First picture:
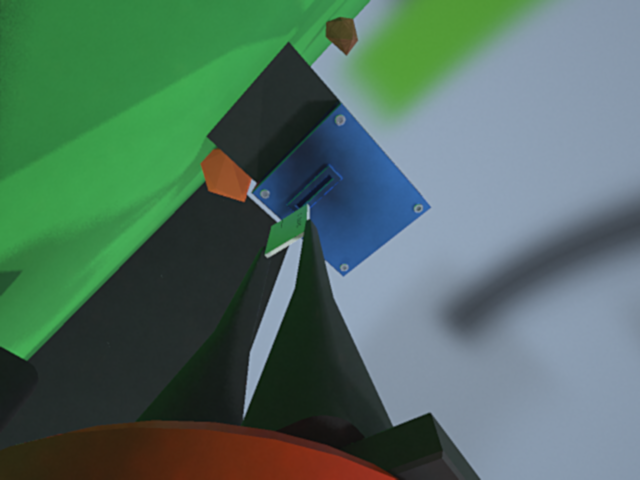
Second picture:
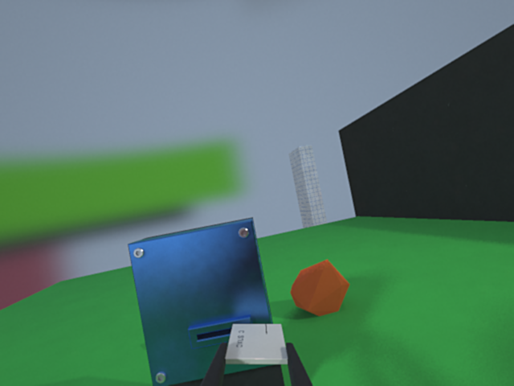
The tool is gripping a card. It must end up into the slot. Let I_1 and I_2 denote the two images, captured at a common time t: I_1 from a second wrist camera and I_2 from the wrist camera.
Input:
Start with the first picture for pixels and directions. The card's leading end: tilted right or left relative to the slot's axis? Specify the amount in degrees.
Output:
Left, 1°
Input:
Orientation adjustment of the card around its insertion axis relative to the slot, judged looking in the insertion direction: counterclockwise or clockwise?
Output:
counterclockwise
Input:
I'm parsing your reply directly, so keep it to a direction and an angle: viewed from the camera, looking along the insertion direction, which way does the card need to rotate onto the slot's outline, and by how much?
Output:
counterclockwise 11°
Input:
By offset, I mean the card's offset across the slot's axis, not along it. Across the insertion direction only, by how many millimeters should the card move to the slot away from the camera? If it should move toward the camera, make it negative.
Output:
-15.2 mm
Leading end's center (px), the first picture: (290, 216)
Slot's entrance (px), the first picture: (313, 192)
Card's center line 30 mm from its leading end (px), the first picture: (286, 242)
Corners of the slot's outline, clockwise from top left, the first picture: (295, 205), (329, 174), (332, 178), (299, 209)
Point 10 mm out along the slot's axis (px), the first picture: (313, 198)
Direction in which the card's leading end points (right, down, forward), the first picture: [-0.02, -0.46, 0.89]
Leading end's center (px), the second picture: (257, 326)
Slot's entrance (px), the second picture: (220, 333)
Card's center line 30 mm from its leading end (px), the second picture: (256, 358)
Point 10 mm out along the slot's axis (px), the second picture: (218, 343)
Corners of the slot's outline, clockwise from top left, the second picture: (196, 335), (244, 326), (245, 331), (197, 340)
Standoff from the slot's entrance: 1.2 mm
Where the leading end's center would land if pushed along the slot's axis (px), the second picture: (257, 324)
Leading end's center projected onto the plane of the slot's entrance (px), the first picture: (290, 215)
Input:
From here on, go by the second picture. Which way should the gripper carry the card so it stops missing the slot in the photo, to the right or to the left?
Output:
It should carry it to the left.
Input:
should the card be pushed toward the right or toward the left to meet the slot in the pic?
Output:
toward the left
